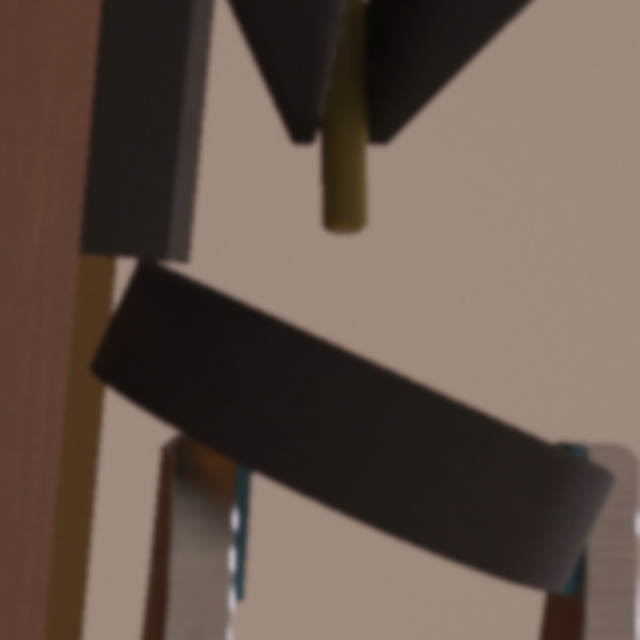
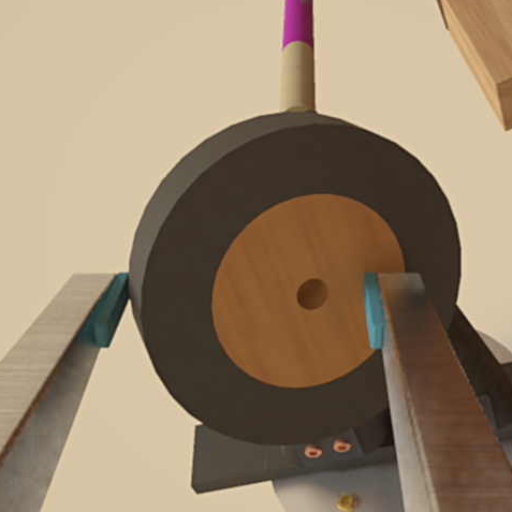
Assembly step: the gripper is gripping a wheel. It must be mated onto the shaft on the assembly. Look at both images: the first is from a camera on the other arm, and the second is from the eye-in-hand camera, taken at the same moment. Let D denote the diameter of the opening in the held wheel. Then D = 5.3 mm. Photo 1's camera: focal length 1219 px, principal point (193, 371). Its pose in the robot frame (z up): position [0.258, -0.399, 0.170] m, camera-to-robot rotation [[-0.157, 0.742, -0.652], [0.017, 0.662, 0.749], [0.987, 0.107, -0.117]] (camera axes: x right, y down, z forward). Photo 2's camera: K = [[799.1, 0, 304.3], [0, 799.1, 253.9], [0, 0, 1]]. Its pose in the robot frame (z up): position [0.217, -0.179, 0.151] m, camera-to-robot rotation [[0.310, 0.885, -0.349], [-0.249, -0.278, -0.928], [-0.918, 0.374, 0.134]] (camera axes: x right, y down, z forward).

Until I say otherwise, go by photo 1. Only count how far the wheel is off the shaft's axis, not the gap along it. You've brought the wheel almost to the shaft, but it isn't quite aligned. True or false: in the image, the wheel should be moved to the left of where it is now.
True
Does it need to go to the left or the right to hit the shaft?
left
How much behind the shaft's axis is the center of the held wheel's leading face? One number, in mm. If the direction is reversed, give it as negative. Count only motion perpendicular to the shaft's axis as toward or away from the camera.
-2.2
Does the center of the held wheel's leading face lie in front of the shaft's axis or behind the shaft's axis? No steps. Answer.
in front
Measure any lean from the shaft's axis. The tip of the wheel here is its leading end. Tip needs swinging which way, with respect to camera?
Away from the camera.
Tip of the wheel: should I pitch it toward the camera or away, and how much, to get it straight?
Away, 7.7°
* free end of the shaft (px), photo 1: (345, 230)
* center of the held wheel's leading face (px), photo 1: (372, 360)
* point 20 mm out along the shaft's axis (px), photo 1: (347, 416)
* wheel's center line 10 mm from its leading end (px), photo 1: (332, 447)
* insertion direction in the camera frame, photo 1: [0.00, -0.99, 0.12]
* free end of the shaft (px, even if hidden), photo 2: (295, 205)
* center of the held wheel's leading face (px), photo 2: (286, 267)
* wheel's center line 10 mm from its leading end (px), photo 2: (306, 288)
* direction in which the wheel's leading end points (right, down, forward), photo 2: [-0.35, -0.31, 0.88]
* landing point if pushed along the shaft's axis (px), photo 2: (287, 219)
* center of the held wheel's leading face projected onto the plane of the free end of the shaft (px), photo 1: (370, 225)
